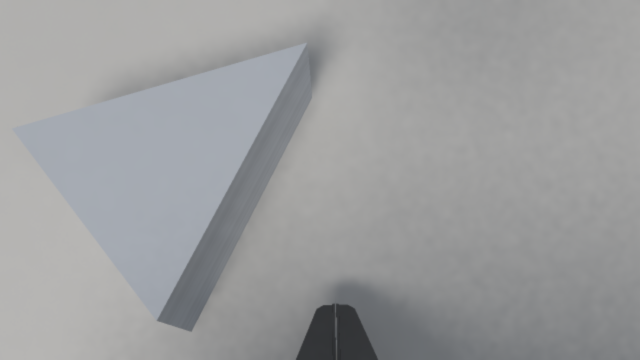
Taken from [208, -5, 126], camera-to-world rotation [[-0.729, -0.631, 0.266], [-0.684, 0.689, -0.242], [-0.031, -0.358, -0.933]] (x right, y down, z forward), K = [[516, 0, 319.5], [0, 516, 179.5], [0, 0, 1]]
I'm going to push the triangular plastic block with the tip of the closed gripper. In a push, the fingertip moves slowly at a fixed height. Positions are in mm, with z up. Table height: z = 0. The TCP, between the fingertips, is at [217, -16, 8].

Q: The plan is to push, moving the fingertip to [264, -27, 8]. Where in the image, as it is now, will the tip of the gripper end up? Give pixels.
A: [228, 145]

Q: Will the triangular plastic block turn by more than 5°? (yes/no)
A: yes

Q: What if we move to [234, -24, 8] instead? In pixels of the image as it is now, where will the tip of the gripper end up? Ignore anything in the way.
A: [308, 233]
